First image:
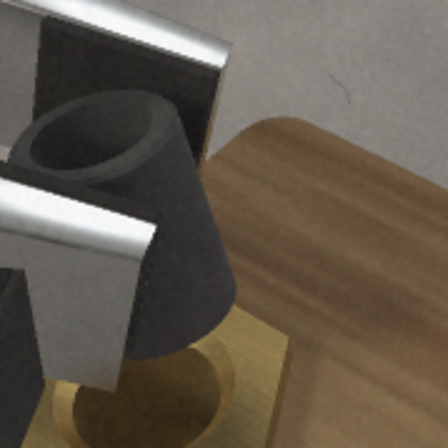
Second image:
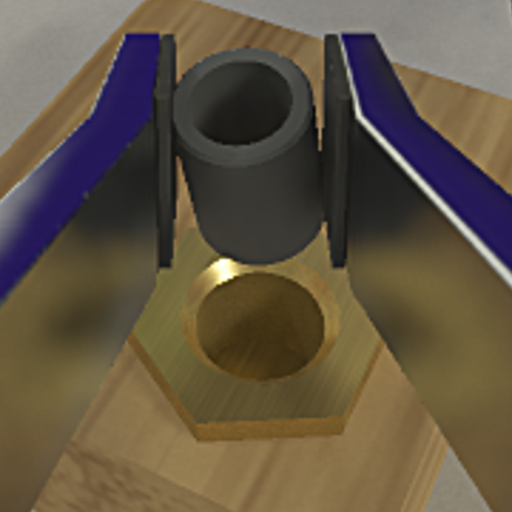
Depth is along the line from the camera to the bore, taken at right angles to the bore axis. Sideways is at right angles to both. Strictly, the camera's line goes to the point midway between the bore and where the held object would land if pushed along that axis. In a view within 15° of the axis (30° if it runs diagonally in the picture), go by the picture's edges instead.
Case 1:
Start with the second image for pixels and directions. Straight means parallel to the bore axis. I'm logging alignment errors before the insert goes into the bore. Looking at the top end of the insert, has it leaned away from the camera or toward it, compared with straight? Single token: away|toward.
toward

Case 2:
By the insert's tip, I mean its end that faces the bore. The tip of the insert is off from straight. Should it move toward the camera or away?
toward

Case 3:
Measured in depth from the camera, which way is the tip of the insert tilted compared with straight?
Away from the camera

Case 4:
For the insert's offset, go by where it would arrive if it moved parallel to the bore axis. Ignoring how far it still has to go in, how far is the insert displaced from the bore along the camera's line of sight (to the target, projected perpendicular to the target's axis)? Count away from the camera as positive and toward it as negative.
+4.6 mm

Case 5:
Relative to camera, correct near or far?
Near

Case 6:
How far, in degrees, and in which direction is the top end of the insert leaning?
7° to the left

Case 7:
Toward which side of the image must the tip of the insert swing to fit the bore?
Left
